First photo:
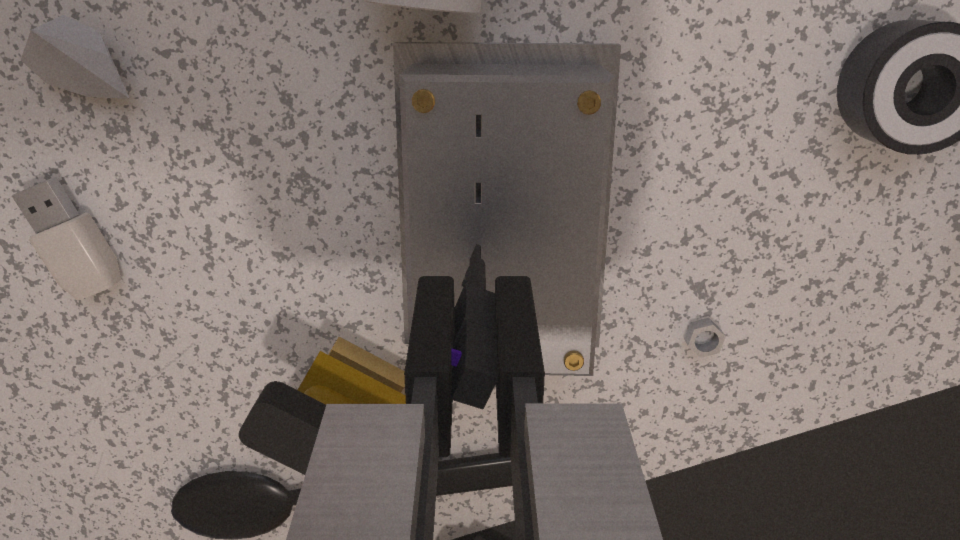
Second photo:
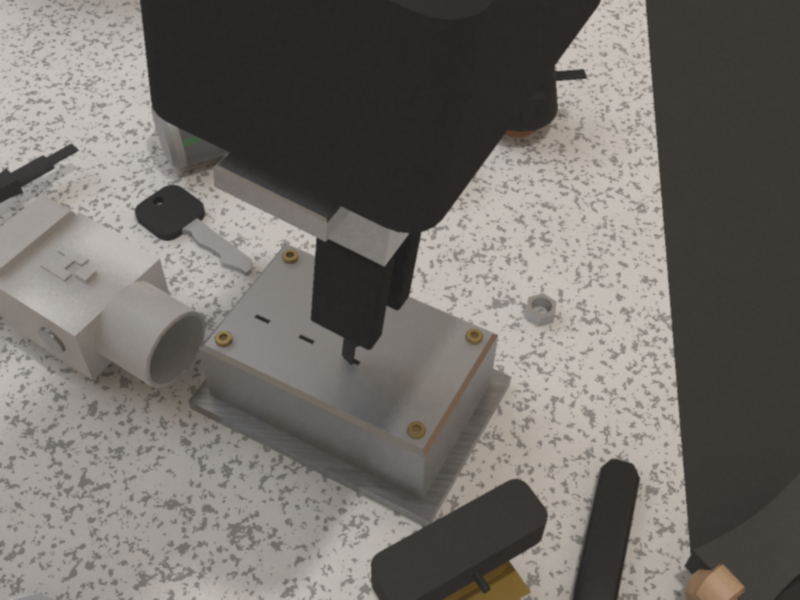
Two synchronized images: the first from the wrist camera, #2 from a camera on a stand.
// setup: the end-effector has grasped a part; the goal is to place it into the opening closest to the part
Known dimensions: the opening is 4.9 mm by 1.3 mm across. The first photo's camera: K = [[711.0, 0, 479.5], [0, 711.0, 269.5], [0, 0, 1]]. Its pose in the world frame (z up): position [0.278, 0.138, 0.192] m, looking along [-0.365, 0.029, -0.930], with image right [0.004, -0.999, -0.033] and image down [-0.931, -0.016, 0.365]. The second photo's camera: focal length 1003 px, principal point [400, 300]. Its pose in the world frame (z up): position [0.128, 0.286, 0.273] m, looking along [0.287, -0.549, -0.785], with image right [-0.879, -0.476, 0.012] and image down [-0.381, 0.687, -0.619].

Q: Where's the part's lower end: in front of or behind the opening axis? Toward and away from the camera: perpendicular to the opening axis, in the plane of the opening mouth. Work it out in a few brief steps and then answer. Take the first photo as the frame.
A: The first photo: tip at [474, 251], opening at [477, 255]
The second photo: tip at [347, 359], opening at [352, 360]
Let g be the gap along the axis, d the offset away from the first photo's camera, and s the offset to the right in the first photo
s ≈ -0.8 mm
In the first photo it looks -0.8 mm out along the axis: 0.35 g + 0.94 d + 0.01 s = -0.8
In the second photo it looks 0.2 mm out along the axis: 0.57 g - 0.5 d + 0.65 s = 0.2
Solving: g = 0.4 mm, d = -1.0 mm
So: in front
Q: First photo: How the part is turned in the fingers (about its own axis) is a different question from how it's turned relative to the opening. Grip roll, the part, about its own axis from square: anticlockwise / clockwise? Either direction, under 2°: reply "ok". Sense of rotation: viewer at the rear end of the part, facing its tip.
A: clockwise
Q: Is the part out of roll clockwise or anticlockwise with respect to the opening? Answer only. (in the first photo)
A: clockwise
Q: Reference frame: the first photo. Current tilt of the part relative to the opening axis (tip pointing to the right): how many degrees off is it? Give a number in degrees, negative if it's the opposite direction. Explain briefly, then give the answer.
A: Tip at [474, 251]
50 mm back along its center line: [474, 371]
If it were straight, that would be at [463, 349]
The difference has a component of 13.7 px to the right
At about 5.66 px/mm, that's 13.7 / 5.66 = 2.4 mm
Its rear end leans asin(2.4 / 50) = 3° that way, so its tip points to the left
So: -3
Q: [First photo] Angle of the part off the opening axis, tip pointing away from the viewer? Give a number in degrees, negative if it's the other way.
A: -5
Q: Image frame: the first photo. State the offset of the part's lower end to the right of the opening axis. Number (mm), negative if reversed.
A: -0.8
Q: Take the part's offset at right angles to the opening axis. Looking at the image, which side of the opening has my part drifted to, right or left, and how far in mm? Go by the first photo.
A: Left, 0.8 mm
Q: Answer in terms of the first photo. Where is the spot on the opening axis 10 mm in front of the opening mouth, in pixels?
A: [476, 270]
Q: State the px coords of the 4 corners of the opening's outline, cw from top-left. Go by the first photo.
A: [475, 246], [480, 246], [480, 265], [475, 265]
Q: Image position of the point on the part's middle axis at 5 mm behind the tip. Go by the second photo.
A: [348, 349]
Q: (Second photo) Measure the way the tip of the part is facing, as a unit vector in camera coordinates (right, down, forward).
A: [-0.11, 0.61, 0.79]
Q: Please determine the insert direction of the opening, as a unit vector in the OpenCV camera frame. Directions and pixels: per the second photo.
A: [-0.01, 0.62, 0.78]
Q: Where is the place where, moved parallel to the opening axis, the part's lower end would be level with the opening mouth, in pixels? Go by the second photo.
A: [347, 360]
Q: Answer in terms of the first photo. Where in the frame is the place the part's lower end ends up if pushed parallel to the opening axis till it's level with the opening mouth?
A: [474, 251]
